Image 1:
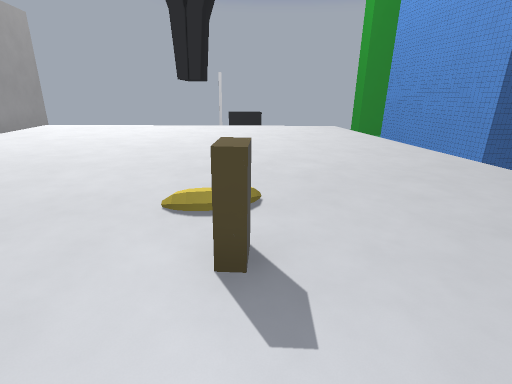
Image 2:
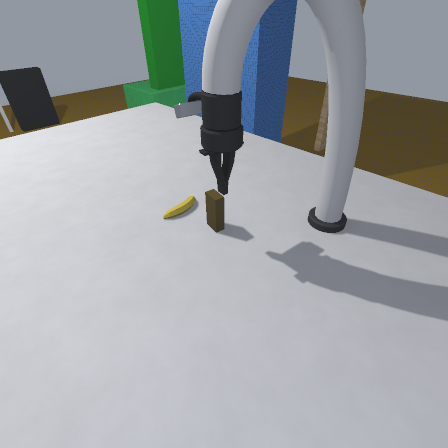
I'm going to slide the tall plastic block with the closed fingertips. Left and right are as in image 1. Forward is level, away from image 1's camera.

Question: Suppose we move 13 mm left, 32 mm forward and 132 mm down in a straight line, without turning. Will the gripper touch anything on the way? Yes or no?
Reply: Yes
